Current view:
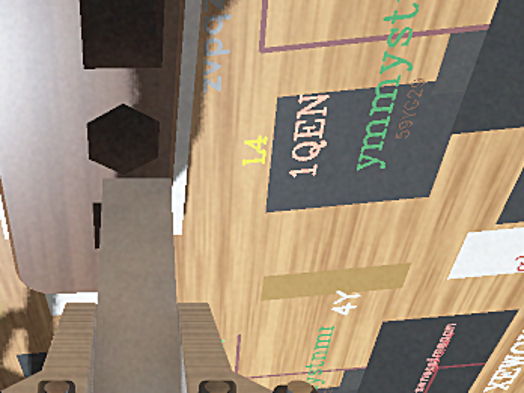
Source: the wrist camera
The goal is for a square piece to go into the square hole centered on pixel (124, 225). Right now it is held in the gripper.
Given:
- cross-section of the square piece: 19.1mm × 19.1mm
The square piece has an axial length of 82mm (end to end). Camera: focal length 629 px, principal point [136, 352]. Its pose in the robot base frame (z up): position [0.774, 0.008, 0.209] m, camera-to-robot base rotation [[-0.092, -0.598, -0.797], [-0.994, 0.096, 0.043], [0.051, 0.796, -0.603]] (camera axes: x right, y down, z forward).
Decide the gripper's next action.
Swing the square piece's tail end 3 degrees right and 3 degrees toward the camera, pivoting on its tip. Shift the square piece 4.4 mm left and 18.8 mm away from the camera. Then push it straight in.
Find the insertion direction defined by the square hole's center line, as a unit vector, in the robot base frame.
[0.00, 0.00, -1.00]
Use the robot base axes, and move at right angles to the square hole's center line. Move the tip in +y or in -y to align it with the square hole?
+y
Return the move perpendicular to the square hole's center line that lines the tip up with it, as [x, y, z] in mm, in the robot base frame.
[-18.6, 5.4, 0.0]
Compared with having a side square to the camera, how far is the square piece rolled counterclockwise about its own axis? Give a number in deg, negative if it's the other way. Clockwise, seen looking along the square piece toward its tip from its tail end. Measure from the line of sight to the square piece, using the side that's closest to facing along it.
0
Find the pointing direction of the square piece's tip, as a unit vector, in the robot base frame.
[0.05, -0.06, -1.00]
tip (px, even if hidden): [136, 202]
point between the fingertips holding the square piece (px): [136, 343]
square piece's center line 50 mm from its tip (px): [136, 342]
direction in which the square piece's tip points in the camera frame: [0.00, -0.83, 0.56]
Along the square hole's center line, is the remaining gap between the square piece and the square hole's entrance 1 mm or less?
no
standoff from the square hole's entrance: 11.5 mm
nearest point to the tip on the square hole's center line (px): [125, 250]
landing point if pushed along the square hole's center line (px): [135, 177]
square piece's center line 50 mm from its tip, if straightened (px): [147, 335]
